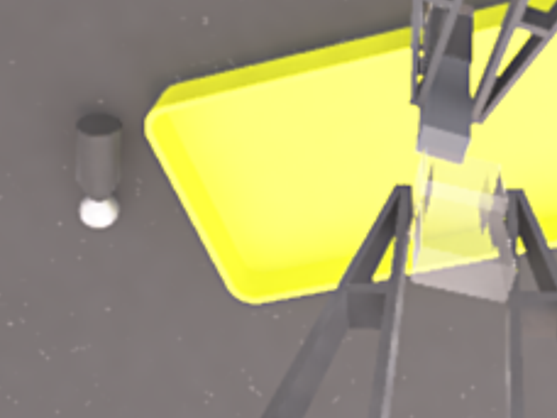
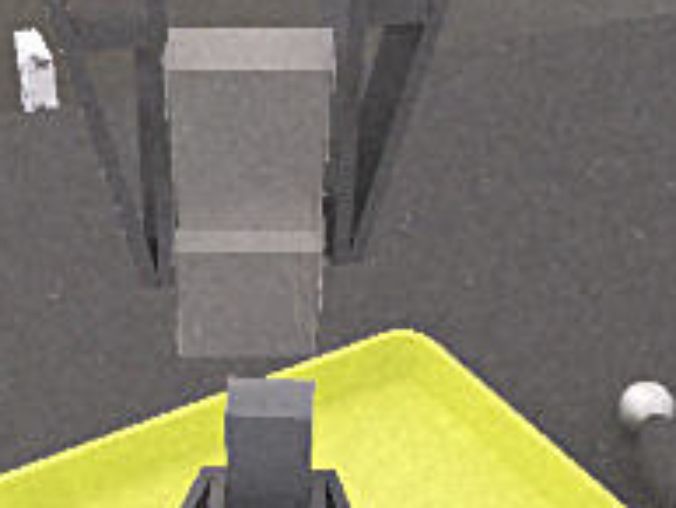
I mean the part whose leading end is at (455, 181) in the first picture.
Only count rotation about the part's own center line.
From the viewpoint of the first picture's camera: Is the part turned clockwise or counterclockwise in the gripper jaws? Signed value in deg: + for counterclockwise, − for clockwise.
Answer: -13
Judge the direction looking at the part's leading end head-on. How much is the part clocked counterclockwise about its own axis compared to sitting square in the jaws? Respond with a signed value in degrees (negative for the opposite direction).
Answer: 13
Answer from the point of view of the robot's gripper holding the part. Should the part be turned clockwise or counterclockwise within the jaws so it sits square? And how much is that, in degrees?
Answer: Counterclockwise, 13 degrees
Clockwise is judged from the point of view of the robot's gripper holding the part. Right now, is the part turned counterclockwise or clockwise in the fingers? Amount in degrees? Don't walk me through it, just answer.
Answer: Clockwise, 13 degrees
